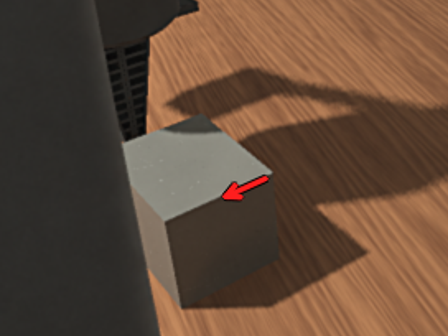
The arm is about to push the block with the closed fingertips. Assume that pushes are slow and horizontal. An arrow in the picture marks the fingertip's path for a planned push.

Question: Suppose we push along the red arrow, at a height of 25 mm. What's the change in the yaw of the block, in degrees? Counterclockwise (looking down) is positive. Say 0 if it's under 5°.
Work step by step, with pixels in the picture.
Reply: The push goes from (265, 178) to (225, 196).
In the picture, it goes mostly left.
The center of mass is at (192, 206). Projected to the push's height, it's at (192, 211).
The push's line passes through the center of mass.
Pushing left, through the center of mass, slides it with almost no turn.
Answer: 0
